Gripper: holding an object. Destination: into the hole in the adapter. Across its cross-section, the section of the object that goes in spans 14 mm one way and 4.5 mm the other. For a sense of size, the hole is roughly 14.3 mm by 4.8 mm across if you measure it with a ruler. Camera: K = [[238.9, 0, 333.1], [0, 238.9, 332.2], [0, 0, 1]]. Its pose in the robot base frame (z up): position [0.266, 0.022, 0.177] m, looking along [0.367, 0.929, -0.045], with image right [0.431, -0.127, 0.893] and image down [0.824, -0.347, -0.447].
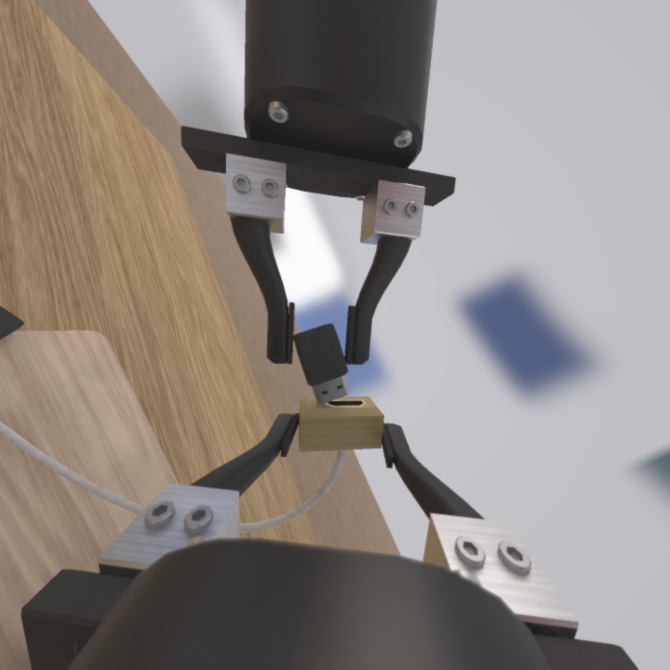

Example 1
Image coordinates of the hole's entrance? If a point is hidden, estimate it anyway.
[345, 403]
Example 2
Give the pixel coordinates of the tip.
[334, 397]
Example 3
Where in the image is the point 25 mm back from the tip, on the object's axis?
[315, 338]
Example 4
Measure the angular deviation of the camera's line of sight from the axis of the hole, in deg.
66 deg
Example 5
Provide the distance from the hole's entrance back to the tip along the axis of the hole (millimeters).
2.5 mm
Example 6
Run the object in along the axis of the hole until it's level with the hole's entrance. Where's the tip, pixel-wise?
[333, 403]
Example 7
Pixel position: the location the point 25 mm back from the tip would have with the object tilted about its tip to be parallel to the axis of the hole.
[338, 335]
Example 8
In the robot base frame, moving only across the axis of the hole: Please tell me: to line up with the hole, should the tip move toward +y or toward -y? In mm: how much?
+y, 0.1 mm
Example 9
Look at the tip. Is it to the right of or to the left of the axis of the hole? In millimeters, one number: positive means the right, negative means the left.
-4.7
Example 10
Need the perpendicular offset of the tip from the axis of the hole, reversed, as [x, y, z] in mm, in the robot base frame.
[2.5, 0.1, 4.2]
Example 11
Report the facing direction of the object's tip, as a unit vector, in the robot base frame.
[0.97, -0.19, -0.18]
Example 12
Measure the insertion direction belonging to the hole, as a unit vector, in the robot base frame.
[0.84, -0.22, -0.50]
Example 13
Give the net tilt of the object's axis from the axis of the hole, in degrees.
20 deg
